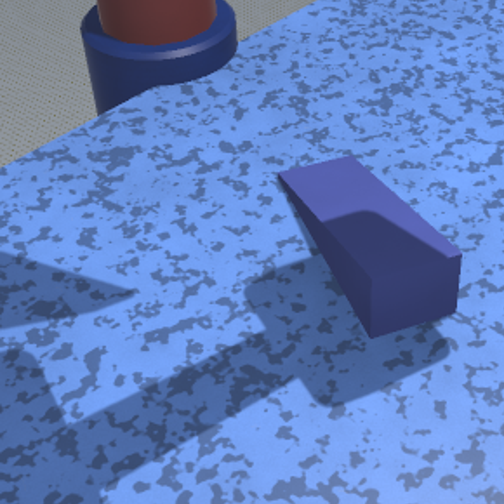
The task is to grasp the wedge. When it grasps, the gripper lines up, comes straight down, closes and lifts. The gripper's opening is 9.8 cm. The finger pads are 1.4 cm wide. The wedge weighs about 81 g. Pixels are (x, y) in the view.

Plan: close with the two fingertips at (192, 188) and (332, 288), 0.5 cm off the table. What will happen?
A finger hits the wedge on the way in.
